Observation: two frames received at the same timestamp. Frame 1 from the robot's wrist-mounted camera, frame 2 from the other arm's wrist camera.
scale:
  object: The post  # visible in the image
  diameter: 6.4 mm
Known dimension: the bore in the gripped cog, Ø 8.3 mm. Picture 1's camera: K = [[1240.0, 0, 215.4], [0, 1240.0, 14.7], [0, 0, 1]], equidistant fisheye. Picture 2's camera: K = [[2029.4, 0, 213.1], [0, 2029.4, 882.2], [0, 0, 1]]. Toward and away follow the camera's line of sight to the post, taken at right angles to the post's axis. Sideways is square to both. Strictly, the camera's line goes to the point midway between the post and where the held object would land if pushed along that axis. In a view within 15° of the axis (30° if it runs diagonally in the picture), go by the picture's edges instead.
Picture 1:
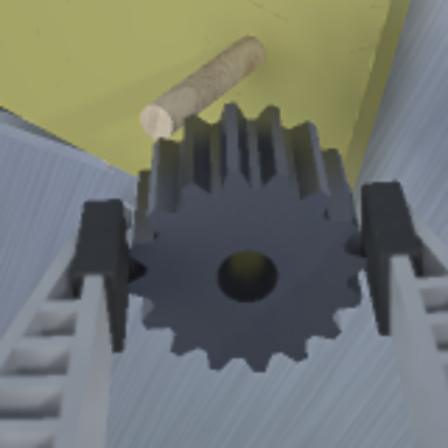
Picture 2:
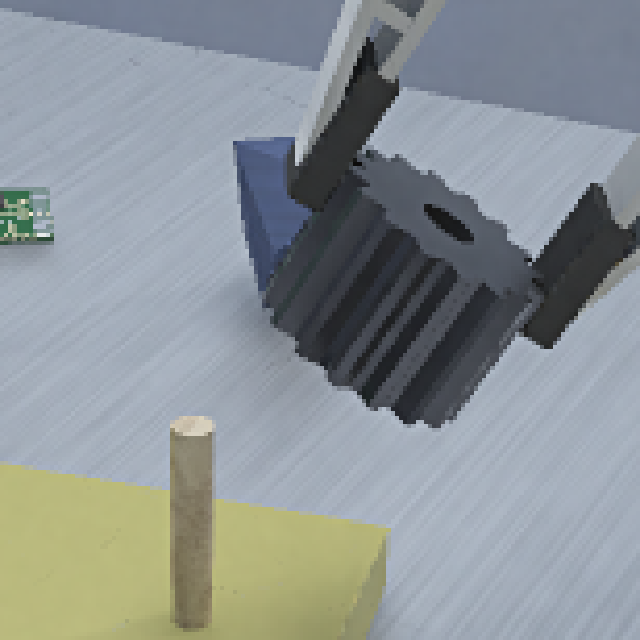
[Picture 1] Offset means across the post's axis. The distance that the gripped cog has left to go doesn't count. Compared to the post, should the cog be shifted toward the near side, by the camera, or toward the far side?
Toward the far side, 15.0 mm.
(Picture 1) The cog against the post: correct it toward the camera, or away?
away
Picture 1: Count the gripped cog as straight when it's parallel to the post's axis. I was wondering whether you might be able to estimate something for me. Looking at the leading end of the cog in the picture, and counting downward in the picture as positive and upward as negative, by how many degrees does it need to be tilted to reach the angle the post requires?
+20°
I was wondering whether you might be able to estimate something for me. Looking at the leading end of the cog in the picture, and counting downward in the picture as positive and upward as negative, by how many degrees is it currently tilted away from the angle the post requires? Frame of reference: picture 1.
-20°
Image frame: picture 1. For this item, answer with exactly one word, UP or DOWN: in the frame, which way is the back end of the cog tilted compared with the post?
DOWN
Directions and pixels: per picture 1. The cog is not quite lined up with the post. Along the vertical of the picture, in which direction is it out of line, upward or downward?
Downward
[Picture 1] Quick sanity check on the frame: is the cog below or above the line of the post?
Below
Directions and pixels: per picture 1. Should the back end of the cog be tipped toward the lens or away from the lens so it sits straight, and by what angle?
Away from the lens, 23°
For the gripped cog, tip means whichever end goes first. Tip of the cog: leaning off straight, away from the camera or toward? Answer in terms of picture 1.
Away
